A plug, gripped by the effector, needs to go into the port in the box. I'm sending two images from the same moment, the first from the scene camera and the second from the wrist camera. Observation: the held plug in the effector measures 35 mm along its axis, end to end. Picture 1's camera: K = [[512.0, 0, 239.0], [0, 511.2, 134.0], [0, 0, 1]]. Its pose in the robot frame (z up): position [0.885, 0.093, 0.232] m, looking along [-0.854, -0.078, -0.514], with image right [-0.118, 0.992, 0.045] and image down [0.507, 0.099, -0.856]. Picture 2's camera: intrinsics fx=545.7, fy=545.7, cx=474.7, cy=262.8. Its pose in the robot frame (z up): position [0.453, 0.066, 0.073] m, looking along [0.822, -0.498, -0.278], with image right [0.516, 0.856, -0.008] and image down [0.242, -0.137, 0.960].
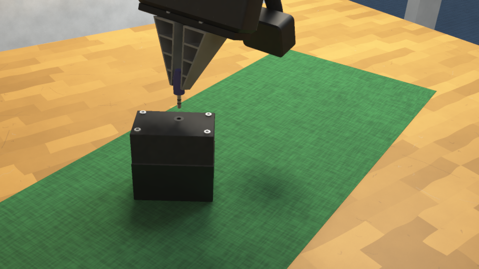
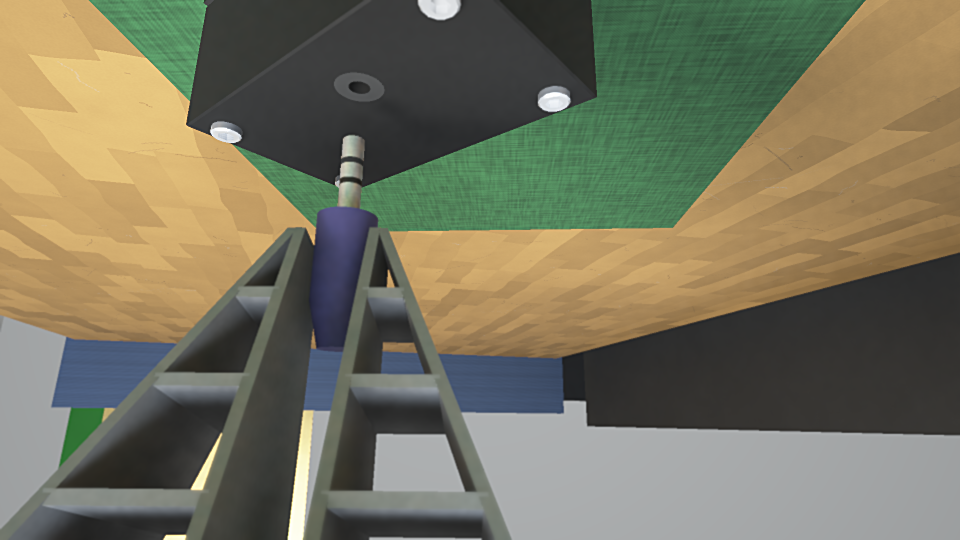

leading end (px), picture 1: x=179, y=107
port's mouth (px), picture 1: x=178, y=118
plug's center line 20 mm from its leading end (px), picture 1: x=178, y=86
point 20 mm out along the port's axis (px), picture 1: x=178, y=97
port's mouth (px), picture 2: x=359, y=87
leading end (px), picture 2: x=354, y=137
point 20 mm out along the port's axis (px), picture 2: x=351, y=195
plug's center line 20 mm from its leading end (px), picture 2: x=345, y=254
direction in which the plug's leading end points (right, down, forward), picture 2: [0.01, -0.96, 0.28]
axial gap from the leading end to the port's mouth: 1.00 cm
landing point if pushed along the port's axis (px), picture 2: x=358, y=84
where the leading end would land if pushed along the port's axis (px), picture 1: x=179, y=118

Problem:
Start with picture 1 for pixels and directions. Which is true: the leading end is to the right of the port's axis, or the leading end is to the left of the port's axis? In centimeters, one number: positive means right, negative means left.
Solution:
0.05
